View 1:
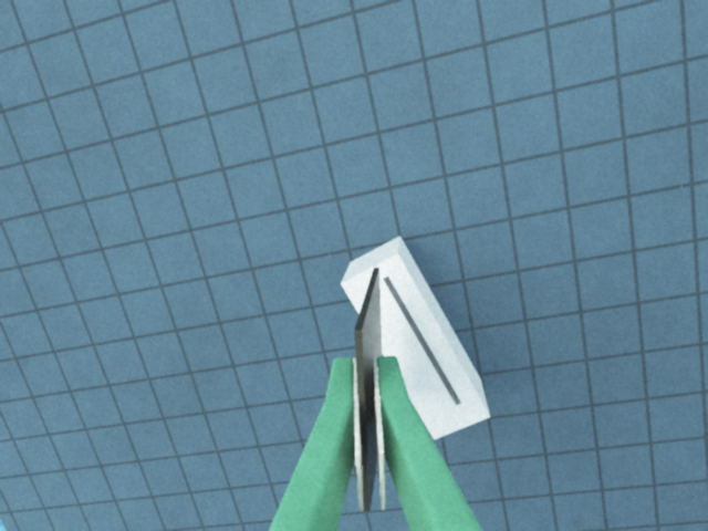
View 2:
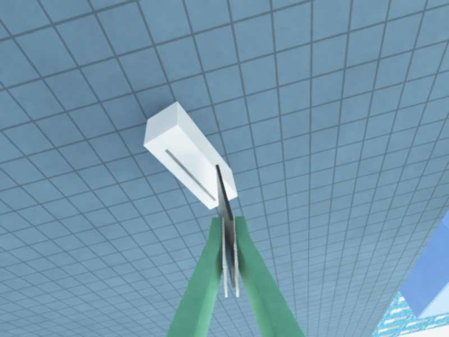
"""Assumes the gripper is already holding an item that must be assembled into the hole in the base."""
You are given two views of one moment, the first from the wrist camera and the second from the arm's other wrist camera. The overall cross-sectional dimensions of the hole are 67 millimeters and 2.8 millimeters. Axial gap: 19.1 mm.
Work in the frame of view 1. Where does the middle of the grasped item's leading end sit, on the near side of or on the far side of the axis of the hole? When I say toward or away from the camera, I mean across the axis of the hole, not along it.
near side
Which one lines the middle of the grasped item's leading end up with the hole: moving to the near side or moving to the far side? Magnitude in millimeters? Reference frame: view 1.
6.6 mm to the far side
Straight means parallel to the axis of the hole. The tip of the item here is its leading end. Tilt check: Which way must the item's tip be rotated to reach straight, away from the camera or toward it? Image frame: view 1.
The tip must be rotated 5° away from the camera.
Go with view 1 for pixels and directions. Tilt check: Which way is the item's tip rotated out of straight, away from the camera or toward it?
The tip is rotated 5° toward the camera.
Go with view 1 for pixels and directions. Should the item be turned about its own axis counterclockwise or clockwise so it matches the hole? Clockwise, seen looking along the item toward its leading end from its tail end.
counterclockwise
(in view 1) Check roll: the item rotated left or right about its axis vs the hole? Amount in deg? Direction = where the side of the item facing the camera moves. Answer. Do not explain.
28° right
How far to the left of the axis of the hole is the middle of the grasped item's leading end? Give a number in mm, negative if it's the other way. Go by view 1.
17.9
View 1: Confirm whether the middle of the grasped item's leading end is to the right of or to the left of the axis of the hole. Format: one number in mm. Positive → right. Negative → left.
-17.9
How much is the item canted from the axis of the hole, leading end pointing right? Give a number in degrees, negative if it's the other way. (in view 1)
2
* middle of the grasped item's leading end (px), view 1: (379, 345)
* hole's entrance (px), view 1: (423, 342)
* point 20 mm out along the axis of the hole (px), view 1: (424, 364)
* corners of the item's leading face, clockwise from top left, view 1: (373, 268), (379, 268), (384, 413), (378, 413)
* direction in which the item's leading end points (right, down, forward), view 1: [0.16, -0.35, 0.92]
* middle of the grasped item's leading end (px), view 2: (219, 200)
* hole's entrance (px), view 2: (193, 178)
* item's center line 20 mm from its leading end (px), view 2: (224, 221)
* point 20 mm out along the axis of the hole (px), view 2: (194, 197)
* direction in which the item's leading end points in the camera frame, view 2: [-0.16, -0.58, 0.79]
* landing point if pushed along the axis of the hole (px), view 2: (216, 182)
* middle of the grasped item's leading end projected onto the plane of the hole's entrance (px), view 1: (382, 325)
